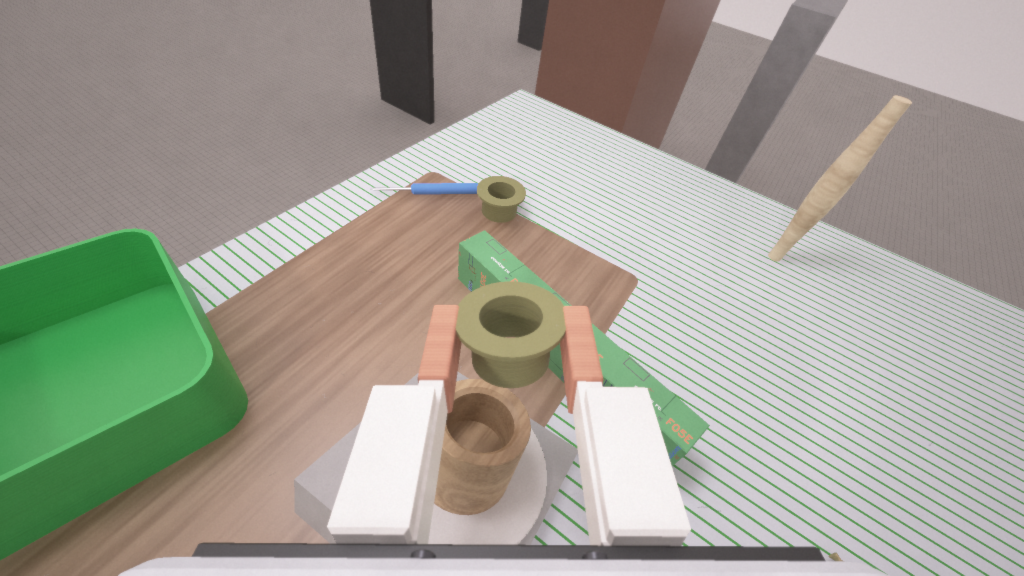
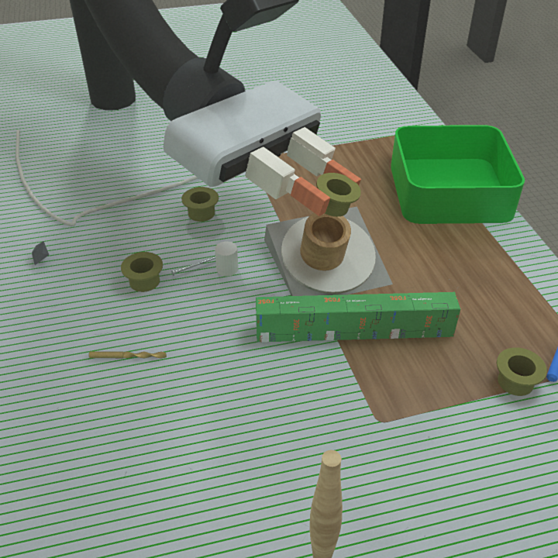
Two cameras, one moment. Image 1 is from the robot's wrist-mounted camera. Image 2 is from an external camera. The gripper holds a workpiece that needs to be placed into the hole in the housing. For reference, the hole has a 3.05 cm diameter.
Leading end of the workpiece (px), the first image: (510, 357)
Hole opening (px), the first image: (481, 418)
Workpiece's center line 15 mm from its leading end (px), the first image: (510, 328)
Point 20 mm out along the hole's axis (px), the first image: (491, 387)
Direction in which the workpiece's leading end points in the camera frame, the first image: [-0.01, 0.79, 0.61]
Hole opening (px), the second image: (327, 228)
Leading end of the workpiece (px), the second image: (332, 205)
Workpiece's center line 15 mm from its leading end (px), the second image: (336, 192)
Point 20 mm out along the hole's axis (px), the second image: (331, 215)
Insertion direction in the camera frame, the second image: [-0.08, 0.54, 0.84]
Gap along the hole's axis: 37.6 mm
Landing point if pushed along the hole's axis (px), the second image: (326, 230)
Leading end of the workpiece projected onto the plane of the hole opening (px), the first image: (489, 417)
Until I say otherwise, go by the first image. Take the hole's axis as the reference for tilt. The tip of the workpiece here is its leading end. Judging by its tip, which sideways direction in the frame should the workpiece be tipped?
Left
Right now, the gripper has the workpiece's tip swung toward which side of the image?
Right
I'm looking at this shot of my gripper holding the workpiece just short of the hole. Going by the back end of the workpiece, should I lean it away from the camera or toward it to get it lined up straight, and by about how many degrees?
Away from the camera, 5°
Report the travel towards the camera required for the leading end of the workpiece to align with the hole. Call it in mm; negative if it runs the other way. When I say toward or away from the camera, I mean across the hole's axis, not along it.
1.6
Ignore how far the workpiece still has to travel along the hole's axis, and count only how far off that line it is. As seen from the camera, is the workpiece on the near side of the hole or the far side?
far
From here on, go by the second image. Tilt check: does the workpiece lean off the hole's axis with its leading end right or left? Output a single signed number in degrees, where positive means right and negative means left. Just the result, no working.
-5
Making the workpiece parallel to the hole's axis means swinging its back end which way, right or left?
Left
